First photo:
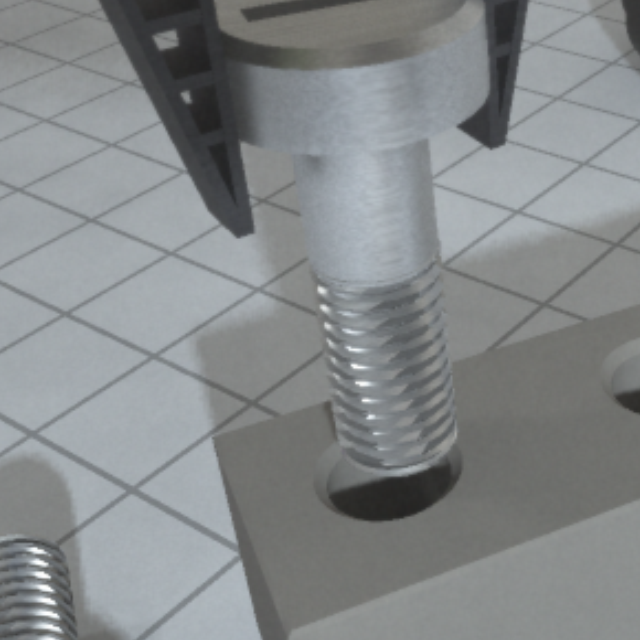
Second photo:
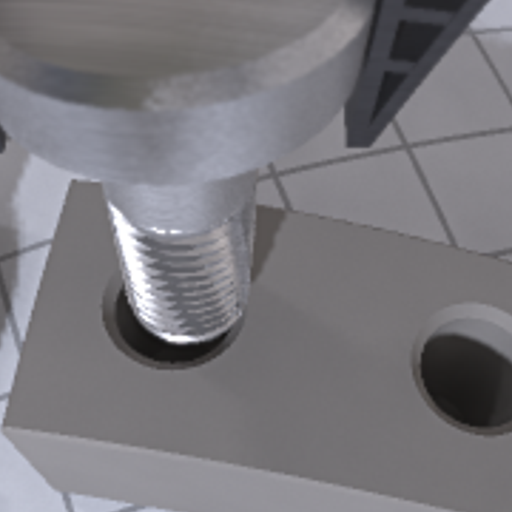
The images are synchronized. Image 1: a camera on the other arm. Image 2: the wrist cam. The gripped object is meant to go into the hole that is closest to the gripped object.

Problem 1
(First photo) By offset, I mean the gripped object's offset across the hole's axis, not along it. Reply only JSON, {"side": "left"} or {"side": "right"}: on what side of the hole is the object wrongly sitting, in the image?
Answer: {"side": "right"}

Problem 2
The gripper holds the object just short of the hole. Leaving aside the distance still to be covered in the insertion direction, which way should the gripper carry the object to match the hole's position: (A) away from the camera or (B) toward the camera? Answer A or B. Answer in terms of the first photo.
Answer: B

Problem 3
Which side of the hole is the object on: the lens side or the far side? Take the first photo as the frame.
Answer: the far side

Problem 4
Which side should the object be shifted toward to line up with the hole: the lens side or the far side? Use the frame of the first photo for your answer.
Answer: the lens side
